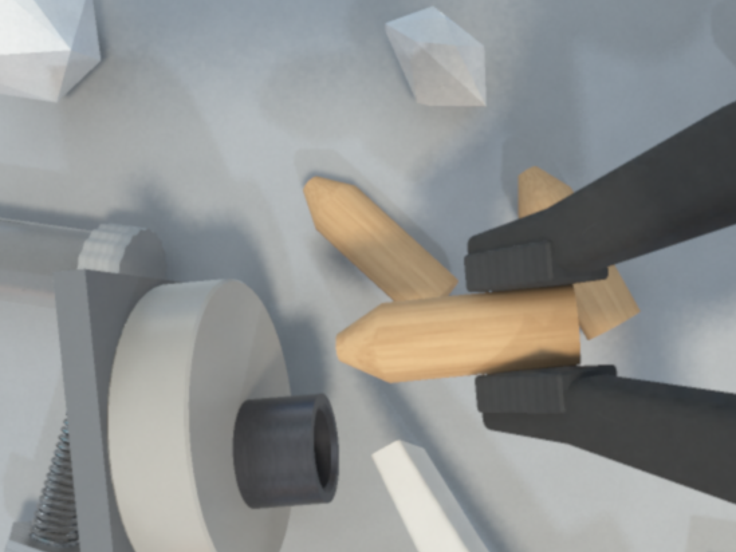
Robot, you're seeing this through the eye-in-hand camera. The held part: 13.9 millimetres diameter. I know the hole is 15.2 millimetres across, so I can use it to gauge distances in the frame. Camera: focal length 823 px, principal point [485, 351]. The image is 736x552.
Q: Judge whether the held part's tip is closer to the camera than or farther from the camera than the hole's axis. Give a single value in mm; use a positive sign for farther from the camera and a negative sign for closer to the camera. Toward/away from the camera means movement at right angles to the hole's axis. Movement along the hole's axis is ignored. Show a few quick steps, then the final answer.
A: Tip at [339, 347], hole at [325, 447]
Gap along the axis ≈ 7.1 mm
Pushed straight in, it lands at [299, 351]
Its miss has a component of 19.4 px closer to the camera
Scale that way ≈ 1.48 px/mm
Offset = 19.4 / 1.48 = 13.1 mm
Answer: -13.1
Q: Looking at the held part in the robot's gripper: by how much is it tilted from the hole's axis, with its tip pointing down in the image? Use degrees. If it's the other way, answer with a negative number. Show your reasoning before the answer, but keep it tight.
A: Tip at [339, 347]
30 mm back along its center line: [511, 330]
If it were straight, that would be at [511, 332]
The difference has a component of 1.4 px up in the image
At about 5.83 px/mm, that's 1.4 / 5.83 = 0.2 mm
Its rear end leans asin(0.2 / 30) = 0° that way
Answer: 0
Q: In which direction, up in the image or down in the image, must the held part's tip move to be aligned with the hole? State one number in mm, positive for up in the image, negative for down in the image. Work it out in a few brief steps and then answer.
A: Tip at [339, 347], hole at [325, 447]
Gap along the axis ≈ 7.1 mm
Pushed straight in, it lands at [299, 351]
Its miss has a component of 98.5 px up in the image
Scale that way ≈ 5.52 px/mm
Offset = 98.5 / 5.52 = 17.8 mm
Answer: -17.8
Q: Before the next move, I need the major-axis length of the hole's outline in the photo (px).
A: 81 px
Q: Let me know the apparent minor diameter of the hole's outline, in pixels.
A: 21 px
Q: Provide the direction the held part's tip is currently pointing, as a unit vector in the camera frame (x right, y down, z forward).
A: [-0.99, 0.10, 0.06]
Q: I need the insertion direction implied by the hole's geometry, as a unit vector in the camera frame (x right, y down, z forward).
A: [-0.99, 0.09, 0.05]
